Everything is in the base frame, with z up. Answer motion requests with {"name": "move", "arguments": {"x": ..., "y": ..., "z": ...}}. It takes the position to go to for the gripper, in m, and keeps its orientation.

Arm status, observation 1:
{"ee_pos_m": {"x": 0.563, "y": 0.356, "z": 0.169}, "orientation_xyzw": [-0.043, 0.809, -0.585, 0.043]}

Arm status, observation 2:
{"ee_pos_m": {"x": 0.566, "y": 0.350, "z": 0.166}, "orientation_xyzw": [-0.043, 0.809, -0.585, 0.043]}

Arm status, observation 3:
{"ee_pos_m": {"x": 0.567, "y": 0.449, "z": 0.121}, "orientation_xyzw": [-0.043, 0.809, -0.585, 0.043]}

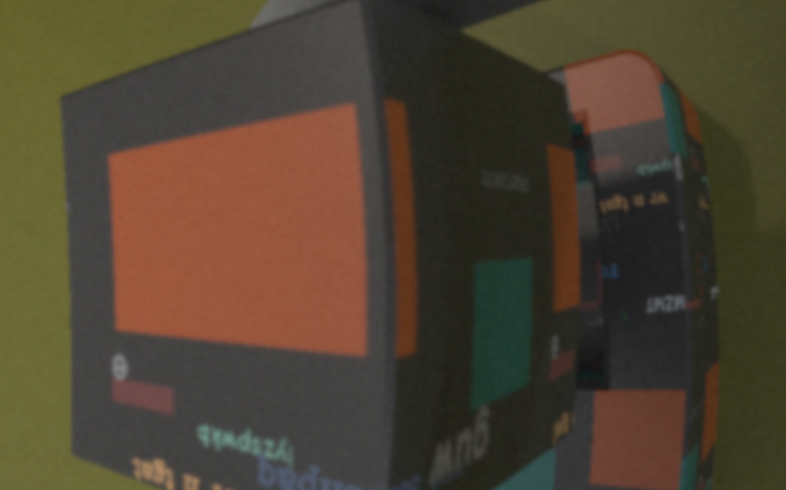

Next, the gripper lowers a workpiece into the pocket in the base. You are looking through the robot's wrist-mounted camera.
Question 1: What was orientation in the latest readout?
[-0.043, 0.809, -0.585, 0.043]
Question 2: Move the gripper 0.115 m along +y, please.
{"name": "move", "arguments": {"x": 0.567, "y": 0.564, "z": 0.121}}
